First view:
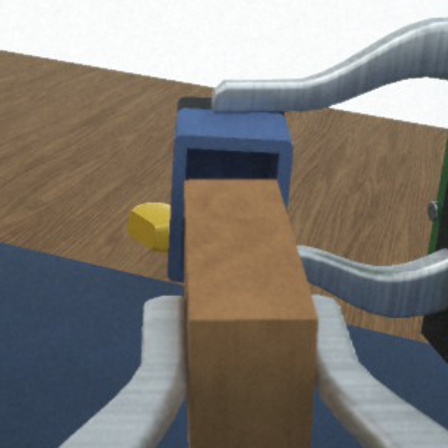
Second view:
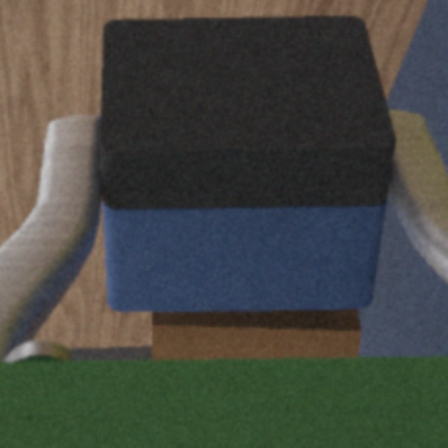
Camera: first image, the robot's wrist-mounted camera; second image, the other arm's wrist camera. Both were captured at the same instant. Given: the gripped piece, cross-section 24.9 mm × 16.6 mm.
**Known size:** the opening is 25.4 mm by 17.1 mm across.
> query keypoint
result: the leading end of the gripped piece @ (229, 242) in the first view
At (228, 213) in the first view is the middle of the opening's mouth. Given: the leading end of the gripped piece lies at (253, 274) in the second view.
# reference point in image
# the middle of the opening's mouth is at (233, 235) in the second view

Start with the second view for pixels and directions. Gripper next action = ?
Swing the gripped piece's back end 2.1° further from the camera, pivoting on its tip. Twist it 3.1° clockwise, as seen from its back end. Shift the gripped piece 2.7 mm to the left. Then push it straight in.

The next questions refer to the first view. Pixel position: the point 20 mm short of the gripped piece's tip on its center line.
(236, 296)

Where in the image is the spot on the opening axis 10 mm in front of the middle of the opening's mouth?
(229, 236)

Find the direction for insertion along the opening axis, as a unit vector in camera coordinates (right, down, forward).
[0.04, -0.37, 0.93]

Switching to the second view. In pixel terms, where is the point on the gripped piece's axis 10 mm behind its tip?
(250, 328)

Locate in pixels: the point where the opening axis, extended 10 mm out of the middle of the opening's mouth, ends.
(231, 289)

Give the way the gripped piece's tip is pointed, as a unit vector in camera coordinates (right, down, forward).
[-0.02, -0.84, -0.54]

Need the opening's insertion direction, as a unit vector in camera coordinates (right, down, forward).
[-0.02, -0.82, -0.57]

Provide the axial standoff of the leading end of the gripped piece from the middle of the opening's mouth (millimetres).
7.0

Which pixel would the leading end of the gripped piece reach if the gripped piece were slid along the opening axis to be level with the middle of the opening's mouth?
(256, 236)

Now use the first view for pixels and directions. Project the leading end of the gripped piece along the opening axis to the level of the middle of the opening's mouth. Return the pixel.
(228, 226)
